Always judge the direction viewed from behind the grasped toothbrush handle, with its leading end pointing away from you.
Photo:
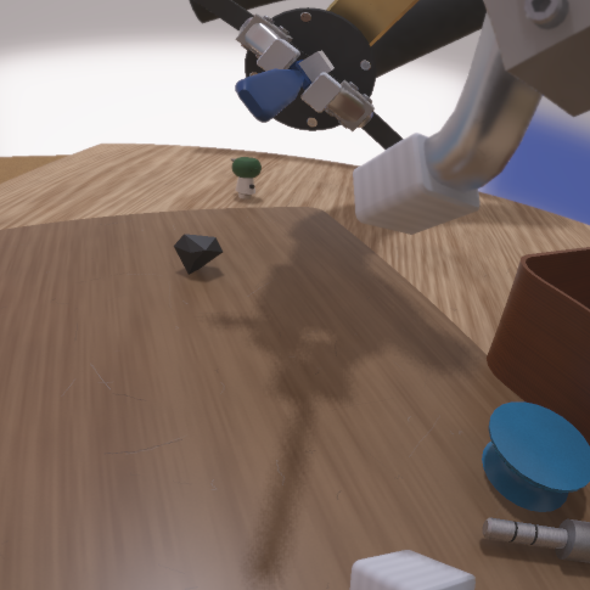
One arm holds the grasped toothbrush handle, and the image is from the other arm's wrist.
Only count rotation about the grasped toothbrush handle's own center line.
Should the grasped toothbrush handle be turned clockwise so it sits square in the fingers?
Yes
